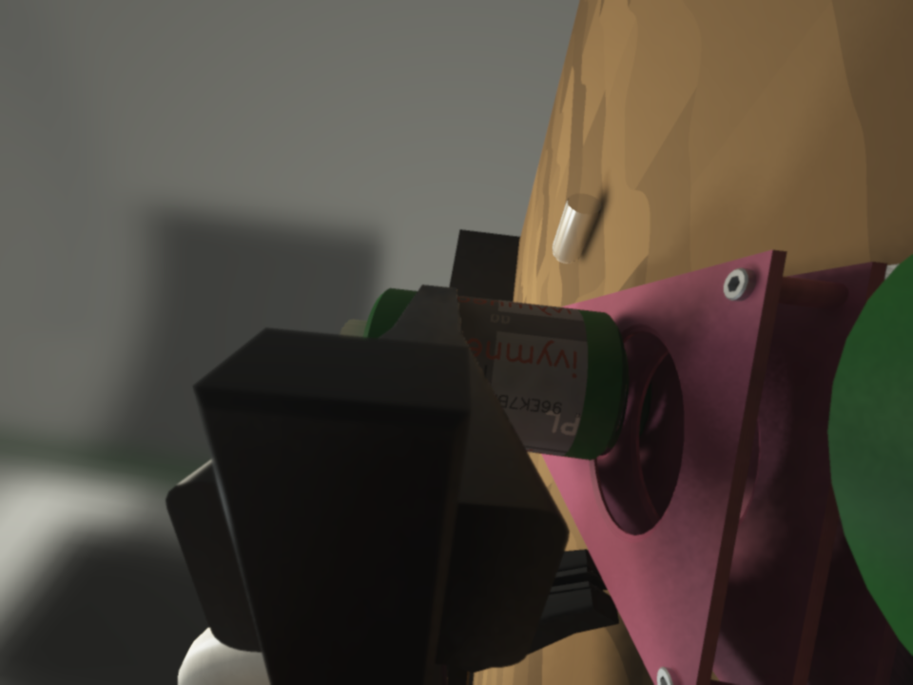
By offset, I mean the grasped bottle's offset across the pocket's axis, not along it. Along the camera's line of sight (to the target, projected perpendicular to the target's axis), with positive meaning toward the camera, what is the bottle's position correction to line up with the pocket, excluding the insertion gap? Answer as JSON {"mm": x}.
{"mm": 13.8}
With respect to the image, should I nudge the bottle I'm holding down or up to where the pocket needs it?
down
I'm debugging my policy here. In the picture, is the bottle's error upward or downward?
Upward
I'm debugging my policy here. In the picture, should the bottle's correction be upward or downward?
Downward
